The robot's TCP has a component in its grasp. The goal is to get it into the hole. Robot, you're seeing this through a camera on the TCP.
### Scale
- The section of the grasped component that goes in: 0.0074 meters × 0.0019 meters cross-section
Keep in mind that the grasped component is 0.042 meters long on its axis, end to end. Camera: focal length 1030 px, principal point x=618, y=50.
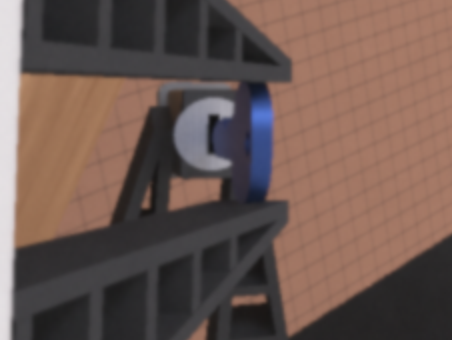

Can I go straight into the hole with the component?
Yes. It's lined up and straight, so slide it straight in.
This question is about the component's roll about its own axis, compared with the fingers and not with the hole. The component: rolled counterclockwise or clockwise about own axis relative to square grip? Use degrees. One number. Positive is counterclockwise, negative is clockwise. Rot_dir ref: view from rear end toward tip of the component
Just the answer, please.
0.0
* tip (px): x=219, y=135
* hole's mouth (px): x=213, y=134
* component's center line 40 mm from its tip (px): x=260, y=144
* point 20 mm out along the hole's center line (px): x=231, y=137
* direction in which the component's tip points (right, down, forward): [-0.49, 0.04, 0.87]
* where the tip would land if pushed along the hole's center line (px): x=213, y=133
